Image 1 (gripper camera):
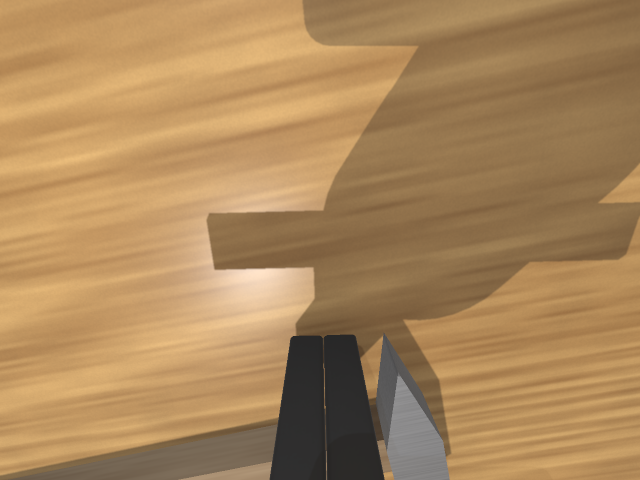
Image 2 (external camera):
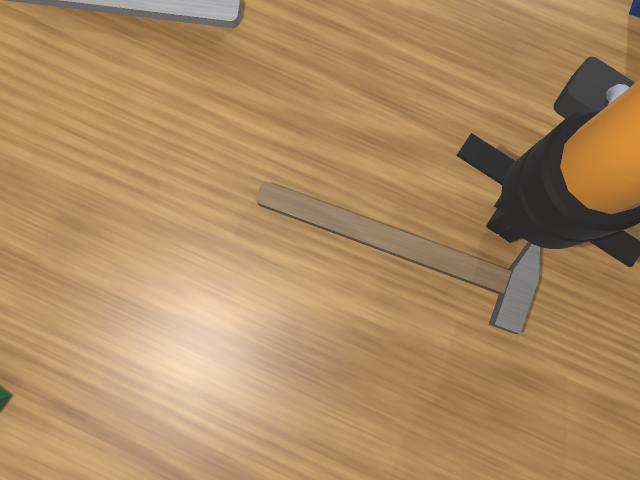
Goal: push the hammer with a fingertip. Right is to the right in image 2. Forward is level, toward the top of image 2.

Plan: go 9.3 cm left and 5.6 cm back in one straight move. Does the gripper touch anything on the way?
Yes
